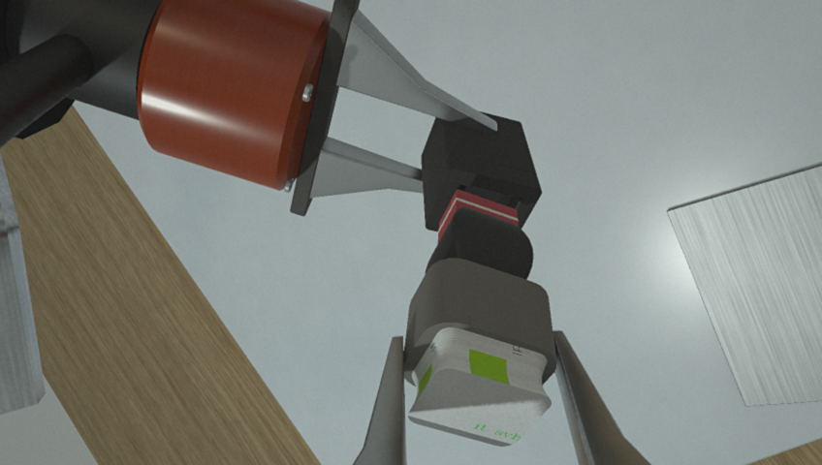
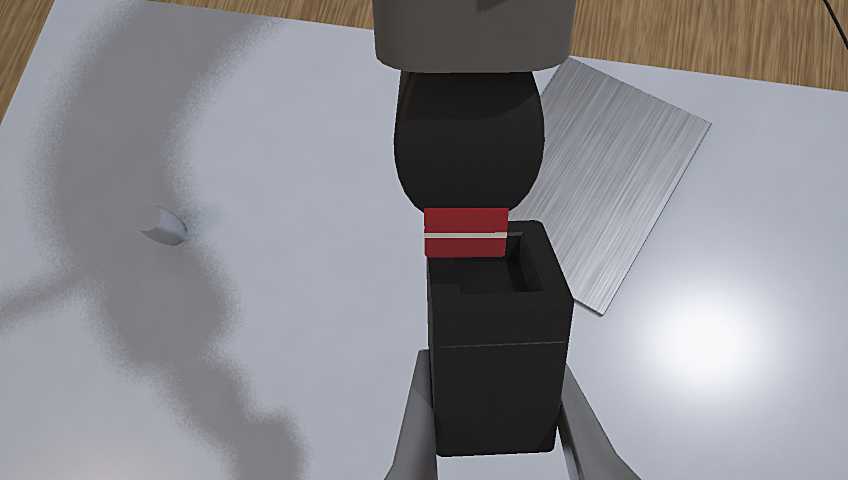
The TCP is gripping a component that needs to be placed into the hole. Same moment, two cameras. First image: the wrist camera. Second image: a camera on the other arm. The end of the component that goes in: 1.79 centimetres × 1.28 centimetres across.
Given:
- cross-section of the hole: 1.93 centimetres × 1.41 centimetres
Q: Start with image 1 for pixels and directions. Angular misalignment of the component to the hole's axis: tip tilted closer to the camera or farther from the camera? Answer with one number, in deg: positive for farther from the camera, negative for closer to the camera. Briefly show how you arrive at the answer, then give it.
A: If it were straight, the component would be seen about 42° from end-on
It's seen about 39° from end-on
Its back end leans 42 - 39 = 3° closer to the camera, so its tip points farther from the camera
Answer: 3
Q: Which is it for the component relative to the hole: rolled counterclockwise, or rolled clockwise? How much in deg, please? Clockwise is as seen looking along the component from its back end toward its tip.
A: clockwise, 3 degrees
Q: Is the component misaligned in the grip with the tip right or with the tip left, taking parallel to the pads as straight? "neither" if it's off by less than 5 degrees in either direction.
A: right
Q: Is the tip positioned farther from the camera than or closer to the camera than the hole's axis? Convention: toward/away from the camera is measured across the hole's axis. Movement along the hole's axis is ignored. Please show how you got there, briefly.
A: Image 1: tip at (477, 215), hole at (482, 209)
Image 2: tip at (462, 225), hole at (492, 260)
Let g be the gap along the axis, d the offset away from image 1's camera, and s the offset to the right in image 1
s ≈ -1.7 mm
In image 1 it looks 1.2 mm out along the axis: 0.66 g + 0.75 d + 0.01 s = 1.2
In image 2 it looks -5.5 mm across the axis (right is positive): 0.79 d - 0.61 s = -5.5
Solving: g = 11.2 mm, d = -8.3 mm
Answer: closer
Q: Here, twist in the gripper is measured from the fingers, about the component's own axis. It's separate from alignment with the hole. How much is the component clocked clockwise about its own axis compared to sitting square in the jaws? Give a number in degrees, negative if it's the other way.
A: 21
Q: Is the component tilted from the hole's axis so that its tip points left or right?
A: right
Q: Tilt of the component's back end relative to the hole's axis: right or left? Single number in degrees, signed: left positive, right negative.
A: 6
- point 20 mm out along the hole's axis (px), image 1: (490, 256)
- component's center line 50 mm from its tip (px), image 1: (477, 360)
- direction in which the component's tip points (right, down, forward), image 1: [0.09, -0.65, 0.75]
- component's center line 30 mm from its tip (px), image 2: (467, 55)
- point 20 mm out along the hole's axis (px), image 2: (497, 164)
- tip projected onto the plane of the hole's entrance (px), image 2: (461, 278)
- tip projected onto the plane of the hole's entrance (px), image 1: (473, 190)
